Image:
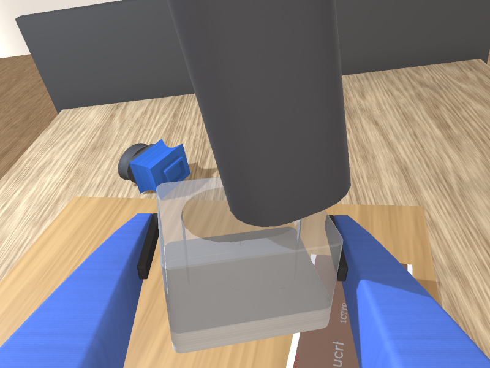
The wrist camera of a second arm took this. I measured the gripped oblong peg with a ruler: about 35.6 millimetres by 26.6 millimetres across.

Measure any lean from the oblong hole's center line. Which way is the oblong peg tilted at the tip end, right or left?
Right
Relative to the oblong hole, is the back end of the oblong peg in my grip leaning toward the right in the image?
No
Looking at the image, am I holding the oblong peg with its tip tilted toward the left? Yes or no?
No
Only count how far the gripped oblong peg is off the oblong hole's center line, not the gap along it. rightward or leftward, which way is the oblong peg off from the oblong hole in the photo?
rightward
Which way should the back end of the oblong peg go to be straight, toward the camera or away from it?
Away from the camera, by 2.4°.
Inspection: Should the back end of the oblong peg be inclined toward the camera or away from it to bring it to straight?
The back end should be inclined 2.4° away from the camera.
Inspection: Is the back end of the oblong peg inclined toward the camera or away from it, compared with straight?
The back end is inclined 2.4° toward the camera.
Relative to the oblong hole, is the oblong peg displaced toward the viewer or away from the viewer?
Away from the viewer
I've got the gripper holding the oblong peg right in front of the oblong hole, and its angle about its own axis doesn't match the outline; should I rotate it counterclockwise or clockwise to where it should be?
Rotate it 5.0° clockwise.
